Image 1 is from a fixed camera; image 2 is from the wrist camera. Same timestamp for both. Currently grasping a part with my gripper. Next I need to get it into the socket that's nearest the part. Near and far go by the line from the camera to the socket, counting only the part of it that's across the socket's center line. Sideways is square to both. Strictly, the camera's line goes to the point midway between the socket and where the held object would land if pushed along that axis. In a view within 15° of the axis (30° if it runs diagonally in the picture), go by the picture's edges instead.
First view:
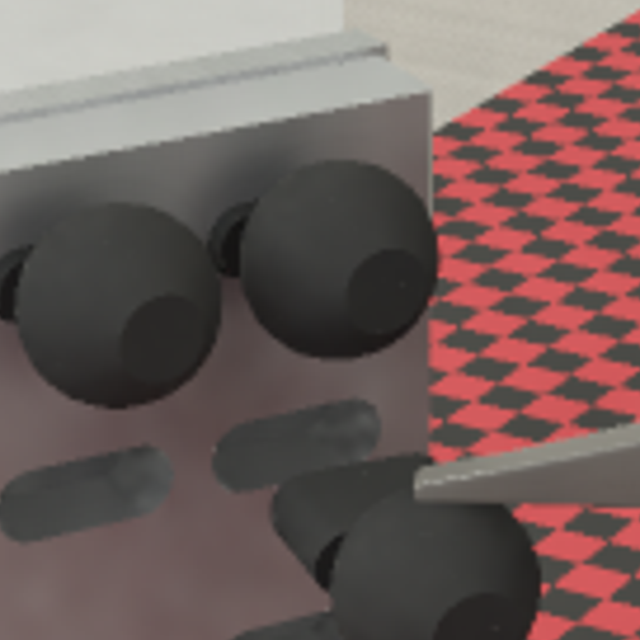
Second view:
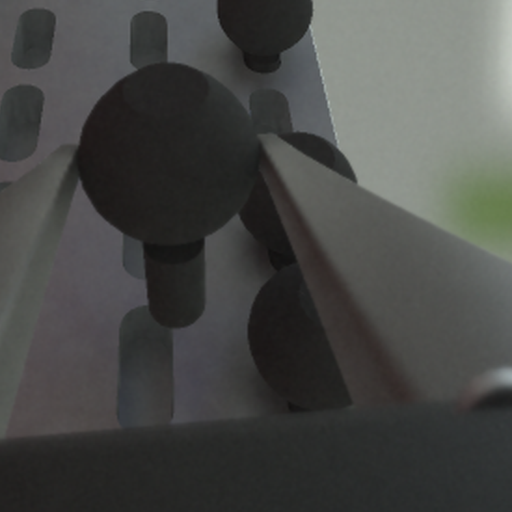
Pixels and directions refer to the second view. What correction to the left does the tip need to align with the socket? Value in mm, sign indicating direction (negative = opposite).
5.2
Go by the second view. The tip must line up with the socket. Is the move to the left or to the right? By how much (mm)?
Left, 5.2 mm
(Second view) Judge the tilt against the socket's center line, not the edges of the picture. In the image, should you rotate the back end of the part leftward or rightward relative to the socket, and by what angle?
Rightward, 4.0°
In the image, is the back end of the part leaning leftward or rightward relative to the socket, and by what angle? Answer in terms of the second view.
Leftward, 4.0°
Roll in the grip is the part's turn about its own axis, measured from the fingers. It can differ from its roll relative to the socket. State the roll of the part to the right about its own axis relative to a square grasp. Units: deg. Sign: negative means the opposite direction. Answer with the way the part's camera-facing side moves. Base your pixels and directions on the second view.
0.0
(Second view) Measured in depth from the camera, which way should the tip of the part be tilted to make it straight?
Away from the camera
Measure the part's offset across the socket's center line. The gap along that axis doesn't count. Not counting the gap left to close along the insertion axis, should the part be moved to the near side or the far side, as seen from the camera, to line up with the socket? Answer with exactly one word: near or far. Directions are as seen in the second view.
near
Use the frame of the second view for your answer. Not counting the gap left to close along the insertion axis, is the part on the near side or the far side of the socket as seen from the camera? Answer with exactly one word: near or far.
far
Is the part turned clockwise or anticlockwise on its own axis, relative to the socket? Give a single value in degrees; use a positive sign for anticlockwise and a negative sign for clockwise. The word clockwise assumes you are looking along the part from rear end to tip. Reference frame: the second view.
1.2
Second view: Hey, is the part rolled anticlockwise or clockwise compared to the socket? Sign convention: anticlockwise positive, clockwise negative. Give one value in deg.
1.2
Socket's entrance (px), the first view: (297, 445)
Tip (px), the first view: (354, 493)
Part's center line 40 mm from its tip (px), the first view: (463, 619)
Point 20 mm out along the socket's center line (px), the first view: (358, 492)
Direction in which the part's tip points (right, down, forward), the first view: [-0.40, -0.45, 0.80]
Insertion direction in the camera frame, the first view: [-0.49, -0.37, 0.79]
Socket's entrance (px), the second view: (145, 367)
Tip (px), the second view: (175, 268)
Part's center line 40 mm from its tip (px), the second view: (167, 111)
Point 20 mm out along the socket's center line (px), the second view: (146, 322)
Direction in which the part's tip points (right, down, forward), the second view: [-0.02, 0.77, 0.64]
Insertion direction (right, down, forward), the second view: [-0.09, 0.70, 0.71]
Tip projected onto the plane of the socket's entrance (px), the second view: (170, 340)
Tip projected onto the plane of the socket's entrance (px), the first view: (262, 421)
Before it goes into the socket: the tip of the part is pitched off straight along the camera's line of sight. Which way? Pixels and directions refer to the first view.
Away from the lens
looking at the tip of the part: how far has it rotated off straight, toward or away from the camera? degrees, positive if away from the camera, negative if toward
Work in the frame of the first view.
+1.7°
